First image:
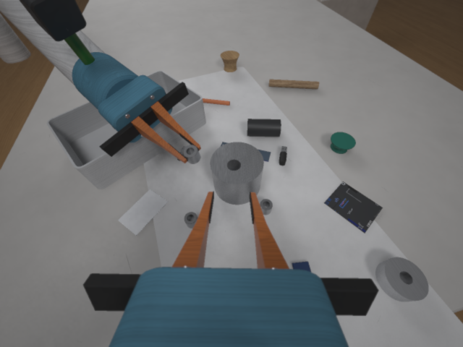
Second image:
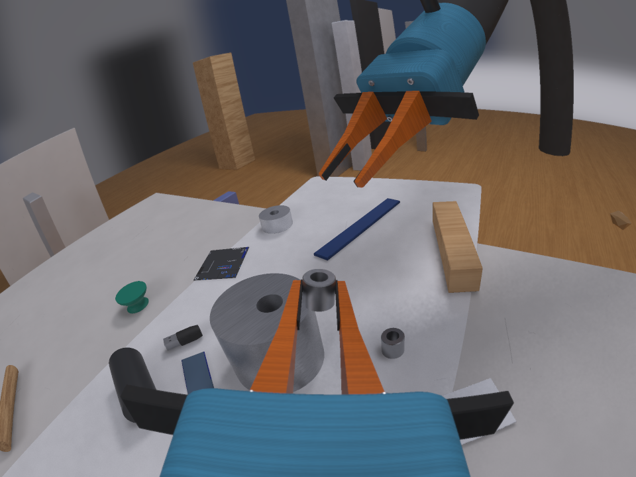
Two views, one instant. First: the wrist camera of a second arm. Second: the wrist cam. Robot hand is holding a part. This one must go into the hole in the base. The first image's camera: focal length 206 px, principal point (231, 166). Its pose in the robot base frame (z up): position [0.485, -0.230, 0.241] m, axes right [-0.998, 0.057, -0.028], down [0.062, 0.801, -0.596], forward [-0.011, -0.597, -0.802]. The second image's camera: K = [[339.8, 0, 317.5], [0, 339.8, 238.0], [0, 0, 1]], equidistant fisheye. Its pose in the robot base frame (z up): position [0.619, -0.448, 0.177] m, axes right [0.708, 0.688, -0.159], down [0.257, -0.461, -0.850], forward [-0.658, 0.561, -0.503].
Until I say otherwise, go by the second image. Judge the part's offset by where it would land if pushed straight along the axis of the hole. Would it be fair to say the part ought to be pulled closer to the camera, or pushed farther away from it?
pushed

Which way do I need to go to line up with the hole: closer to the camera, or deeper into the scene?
Deeper into the scene.

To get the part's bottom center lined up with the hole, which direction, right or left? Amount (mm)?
25.3 mm left

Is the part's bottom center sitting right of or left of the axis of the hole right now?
right

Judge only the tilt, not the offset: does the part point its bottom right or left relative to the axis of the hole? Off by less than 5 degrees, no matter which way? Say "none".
left

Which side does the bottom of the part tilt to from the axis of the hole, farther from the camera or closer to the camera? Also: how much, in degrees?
2 degrees closer

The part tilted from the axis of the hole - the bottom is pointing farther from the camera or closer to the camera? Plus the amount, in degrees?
2 degrees closer
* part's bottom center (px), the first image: (193, 157)
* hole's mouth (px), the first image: (233, 165)
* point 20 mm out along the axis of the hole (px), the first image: (233, 153)
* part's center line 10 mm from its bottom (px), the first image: (191, 153)
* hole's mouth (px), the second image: (269, 303)
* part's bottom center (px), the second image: (318, 301)
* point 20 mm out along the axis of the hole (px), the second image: (261, 276)
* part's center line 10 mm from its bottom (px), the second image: (319, 284)
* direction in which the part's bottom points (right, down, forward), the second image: [-0.01, 0.90, 0.44]
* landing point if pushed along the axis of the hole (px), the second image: (325, 331)
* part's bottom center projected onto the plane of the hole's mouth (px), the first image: (196, 169)
